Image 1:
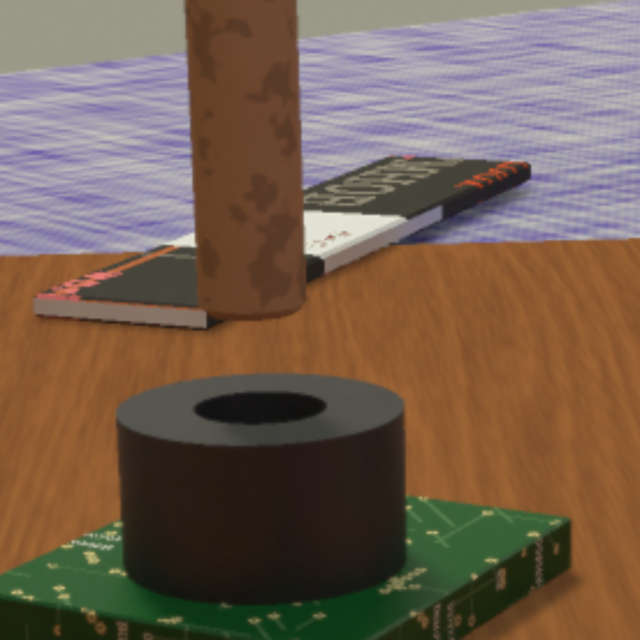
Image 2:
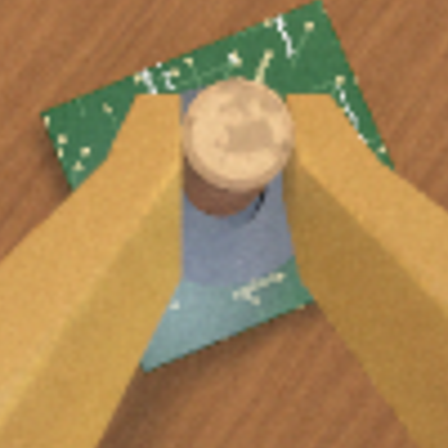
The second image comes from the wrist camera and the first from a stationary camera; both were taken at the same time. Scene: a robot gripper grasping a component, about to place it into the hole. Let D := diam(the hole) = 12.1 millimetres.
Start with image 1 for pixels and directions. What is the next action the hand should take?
It's lined up and straight, so slide it straight in.
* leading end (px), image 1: (252, 311)
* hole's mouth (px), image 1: (260, 407)
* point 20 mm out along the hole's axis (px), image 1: (252, 187)
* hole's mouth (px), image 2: (220, 184)
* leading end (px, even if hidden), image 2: (220, 177)
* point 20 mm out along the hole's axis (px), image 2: (225, 173)
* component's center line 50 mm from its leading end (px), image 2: (237, 134)
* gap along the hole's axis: 9 mm
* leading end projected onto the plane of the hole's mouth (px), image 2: (218, 182)
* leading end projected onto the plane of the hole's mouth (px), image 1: (256, 407)
